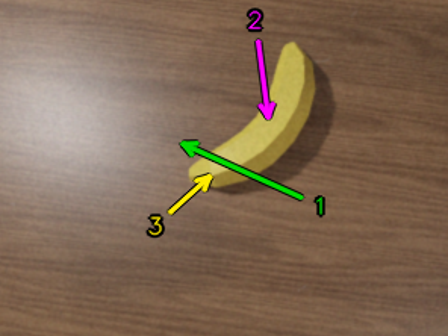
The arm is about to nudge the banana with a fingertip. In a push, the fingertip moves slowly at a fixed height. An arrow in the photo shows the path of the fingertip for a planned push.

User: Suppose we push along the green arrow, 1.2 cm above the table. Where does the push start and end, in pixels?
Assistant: From (301, 197) to (183, 144)

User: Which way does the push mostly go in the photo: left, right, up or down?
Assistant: left

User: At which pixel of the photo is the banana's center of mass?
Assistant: (267, 123)

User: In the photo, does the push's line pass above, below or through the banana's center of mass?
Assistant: Below it

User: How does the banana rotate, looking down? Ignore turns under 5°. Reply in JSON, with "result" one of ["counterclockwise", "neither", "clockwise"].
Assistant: {"result": "clockwise"}
